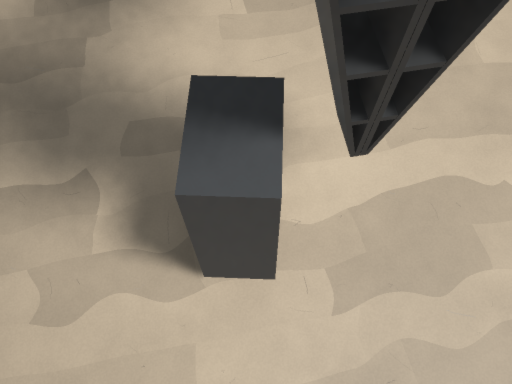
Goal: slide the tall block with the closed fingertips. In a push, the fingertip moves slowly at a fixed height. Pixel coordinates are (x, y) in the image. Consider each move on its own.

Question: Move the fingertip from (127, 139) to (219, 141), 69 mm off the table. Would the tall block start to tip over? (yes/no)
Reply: yes

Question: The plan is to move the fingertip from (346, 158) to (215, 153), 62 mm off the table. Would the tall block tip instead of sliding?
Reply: Yes
